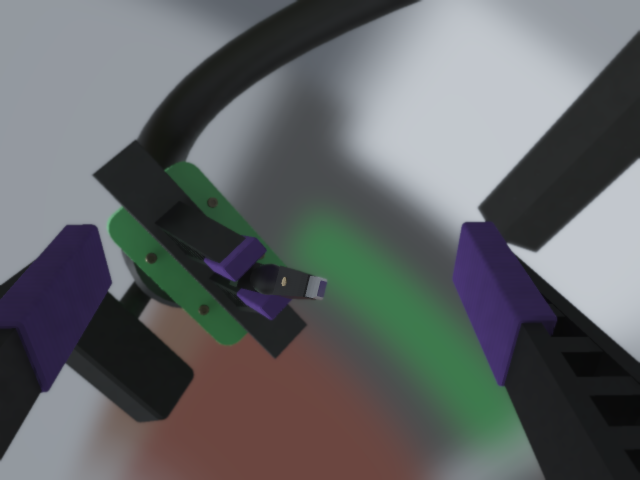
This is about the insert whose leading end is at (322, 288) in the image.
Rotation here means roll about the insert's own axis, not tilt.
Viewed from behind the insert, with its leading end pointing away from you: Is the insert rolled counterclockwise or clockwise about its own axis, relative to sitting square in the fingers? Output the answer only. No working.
clockwise
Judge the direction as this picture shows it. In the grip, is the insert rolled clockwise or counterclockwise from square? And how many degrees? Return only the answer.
30.8° counterclockwise
